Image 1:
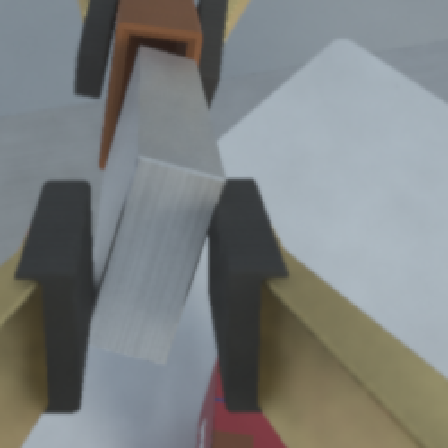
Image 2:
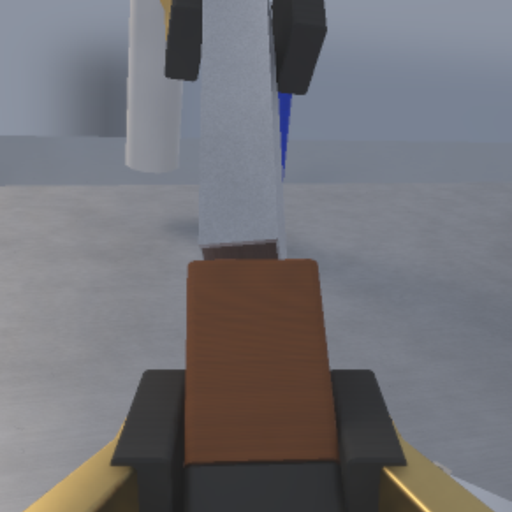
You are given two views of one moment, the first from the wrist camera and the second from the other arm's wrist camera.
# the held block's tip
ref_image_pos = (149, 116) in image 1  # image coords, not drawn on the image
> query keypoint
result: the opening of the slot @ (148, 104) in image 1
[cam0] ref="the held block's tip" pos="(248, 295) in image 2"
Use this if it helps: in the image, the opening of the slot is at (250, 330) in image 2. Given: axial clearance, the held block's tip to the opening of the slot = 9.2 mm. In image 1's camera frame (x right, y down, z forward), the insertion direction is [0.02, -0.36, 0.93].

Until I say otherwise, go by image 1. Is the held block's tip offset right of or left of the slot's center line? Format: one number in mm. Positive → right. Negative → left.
0.0
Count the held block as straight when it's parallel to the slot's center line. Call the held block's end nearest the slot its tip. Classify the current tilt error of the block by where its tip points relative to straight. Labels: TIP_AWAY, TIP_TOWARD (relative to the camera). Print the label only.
TIP_AWAY
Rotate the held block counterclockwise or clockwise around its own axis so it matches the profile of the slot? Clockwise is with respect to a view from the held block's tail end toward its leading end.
Counterclockwise
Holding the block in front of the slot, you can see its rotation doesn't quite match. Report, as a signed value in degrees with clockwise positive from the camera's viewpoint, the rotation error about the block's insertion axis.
+8 degrees
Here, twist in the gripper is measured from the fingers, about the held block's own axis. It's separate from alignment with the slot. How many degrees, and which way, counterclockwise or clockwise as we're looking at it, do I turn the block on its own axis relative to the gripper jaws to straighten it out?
17 degrees counterclockwise
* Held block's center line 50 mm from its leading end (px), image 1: (150, 183)
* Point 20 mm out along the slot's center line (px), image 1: (149, 131)
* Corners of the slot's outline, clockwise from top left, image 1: (129, 36), (188, 44), (167, 168), (111, 160)
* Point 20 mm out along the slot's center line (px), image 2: (246, 257)
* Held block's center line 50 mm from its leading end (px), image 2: (245, 124)
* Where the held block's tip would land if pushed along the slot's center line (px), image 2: (250, 330)
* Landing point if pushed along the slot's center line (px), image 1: (148, 104)
